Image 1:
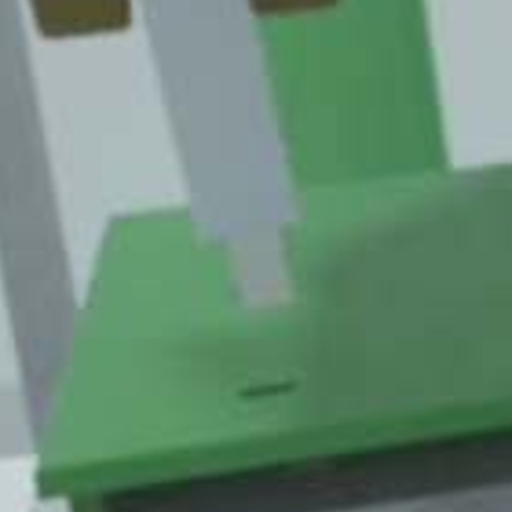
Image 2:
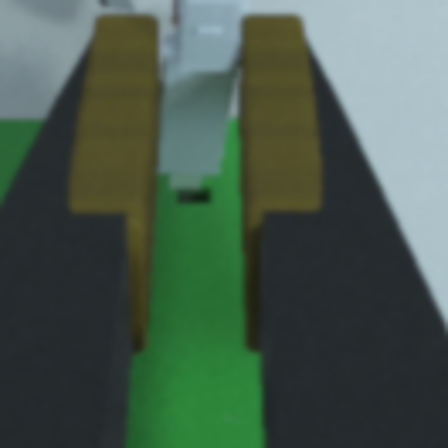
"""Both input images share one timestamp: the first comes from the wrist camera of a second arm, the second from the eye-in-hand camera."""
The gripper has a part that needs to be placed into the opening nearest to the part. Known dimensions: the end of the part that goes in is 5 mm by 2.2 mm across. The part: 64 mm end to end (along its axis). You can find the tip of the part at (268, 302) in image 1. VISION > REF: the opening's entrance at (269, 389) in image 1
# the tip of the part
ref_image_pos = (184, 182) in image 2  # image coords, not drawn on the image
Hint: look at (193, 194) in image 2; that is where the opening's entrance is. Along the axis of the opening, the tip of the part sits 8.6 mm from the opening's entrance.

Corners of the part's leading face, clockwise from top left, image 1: (243, 305), (292, 295), (293, 300), (243, 310)
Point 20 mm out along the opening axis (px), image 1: (235, 194)
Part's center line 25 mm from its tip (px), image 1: (207, 54)
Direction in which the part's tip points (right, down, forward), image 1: [0.16, 0.93, 0.32]
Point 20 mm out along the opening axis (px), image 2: (192, 145)
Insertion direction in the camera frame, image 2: [-0.02, 0.55, 0.83]
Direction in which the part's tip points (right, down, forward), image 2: [-0.09, 0.55, 0.83]
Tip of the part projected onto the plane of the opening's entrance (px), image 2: (185, 202)
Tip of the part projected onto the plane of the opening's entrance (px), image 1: (282, 384)

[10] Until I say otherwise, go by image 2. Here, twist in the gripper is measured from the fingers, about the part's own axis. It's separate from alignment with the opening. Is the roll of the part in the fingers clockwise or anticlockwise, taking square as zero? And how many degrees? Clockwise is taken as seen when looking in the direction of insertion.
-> Hard to tell from this view: somewhere between 11° clockwise and 18° anticlockwise. A closer look or another angle would help.

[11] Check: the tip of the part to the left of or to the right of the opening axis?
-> Left

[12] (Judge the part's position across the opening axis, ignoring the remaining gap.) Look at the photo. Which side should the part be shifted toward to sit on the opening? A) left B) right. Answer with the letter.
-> B

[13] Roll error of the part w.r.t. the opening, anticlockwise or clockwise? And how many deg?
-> Can't tell exactly from this view: somewhere between 8° clockwise and 21° anticlockwise. I'd look again from closer, or from another side.

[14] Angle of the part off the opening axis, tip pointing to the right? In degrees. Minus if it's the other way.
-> -4

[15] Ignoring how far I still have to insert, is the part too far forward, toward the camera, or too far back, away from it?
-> It's too far forward.

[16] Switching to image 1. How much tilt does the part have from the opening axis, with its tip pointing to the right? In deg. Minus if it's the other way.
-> 4

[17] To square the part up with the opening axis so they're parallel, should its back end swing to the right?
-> Yes
